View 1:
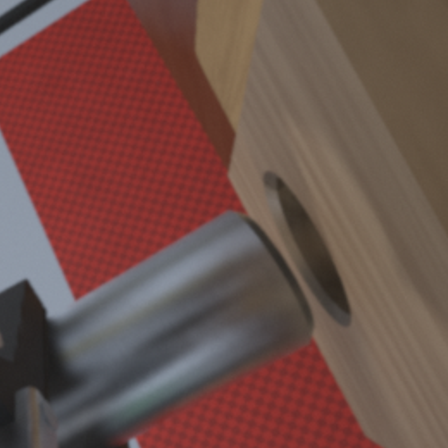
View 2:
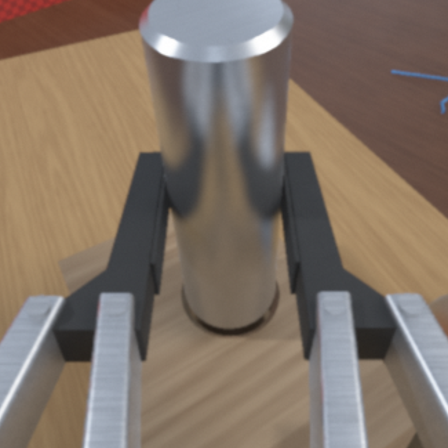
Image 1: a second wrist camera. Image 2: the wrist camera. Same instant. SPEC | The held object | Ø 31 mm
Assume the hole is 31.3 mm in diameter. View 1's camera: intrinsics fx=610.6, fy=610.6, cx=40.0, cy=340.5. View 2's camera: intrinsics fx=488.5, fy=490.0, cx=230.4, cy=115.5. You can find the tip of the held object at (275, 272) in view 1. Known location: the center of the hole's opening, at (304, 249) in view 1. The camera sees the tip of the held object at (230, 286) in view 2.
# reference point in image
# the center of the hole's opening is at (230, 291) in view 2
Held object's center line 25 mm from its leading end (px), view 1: (165, 334)
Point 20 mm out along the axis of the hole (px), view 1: (212, 295)
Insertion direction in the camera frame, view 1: [0.87, -0.44, -0.24]
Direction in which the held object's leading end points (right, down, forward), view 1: [0.85, -0.50, -0.19]
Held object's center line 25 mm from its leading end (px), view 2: (227, 244)
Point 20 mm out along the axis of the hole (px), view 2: (230, 256)
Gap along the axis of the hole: 7.2 mm
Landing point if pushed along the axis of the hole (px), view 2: (230, 298)
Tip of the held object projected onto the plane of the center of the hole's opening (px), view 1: (310, 255)
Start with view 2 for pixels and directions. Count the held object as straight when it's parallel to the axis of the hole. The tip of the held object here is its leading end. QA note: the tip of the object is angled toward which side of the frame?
Right
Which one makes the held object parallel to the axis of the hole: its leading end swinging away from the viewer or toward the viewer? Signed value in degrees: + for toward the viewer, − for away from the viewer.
4
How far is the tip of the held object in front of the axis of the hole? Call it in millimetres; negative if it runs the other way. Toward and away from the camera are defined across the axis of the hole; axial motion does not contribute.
2.9
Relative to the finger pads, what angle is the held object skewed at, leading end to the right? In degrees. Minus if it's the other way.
2
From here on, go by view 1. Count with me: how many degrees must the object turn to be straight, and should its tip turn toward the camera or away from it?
3 degrees, toward the camera.
